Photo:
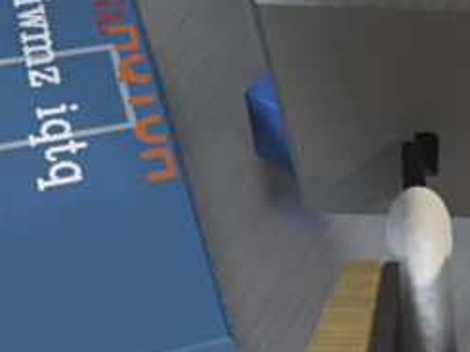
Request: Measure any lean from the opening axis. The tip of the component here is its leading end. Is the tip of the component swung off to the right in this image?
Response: No.

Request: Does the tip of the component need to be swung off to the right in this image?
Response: Yes.

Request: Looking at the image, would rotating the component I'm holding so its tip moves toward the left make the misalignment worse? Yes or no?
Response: Yes

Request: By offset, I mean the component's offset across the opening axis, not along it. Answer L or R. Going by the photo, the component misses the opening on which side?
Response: L

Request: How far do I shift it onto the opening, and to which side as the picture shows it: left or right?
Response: 2 mm to the right
